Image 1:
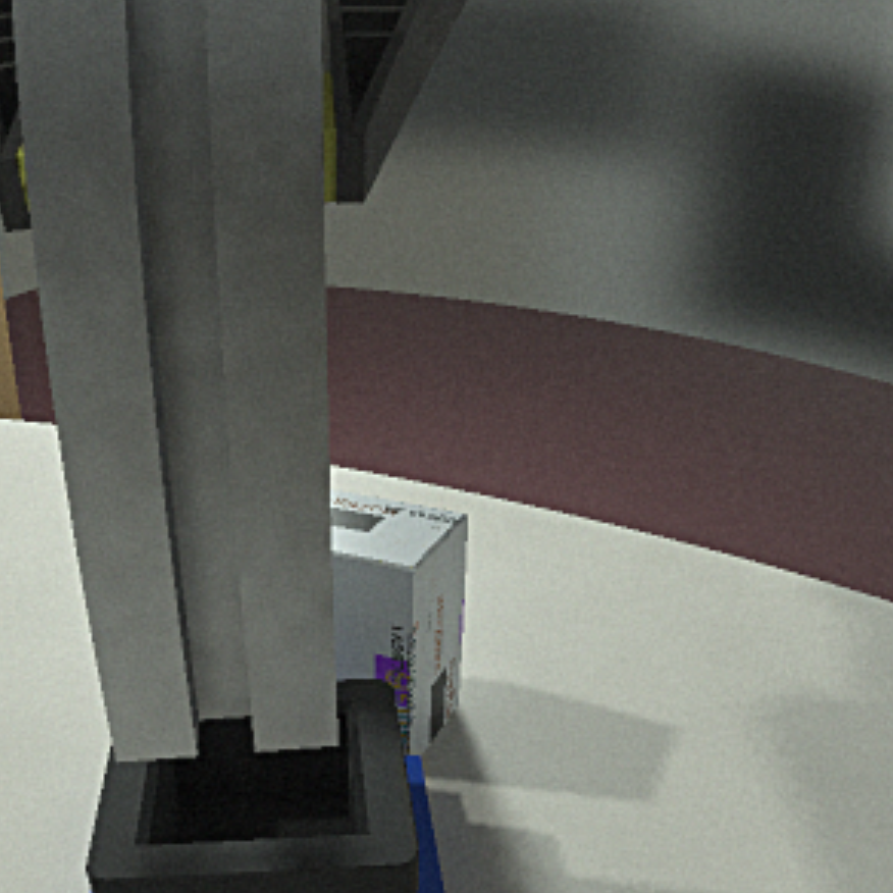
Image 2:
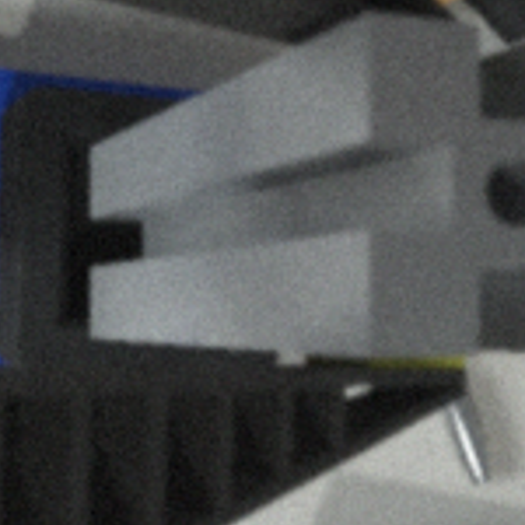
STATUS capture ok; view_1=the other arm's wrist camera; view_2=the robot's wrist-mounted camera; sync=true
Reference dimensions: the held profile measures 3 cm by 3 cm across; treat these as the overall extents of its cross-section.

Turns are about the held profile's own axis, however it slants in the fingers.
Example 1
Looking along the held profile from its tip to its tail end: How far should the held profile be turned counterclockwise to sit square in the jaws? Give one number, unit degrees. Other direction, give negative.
+2
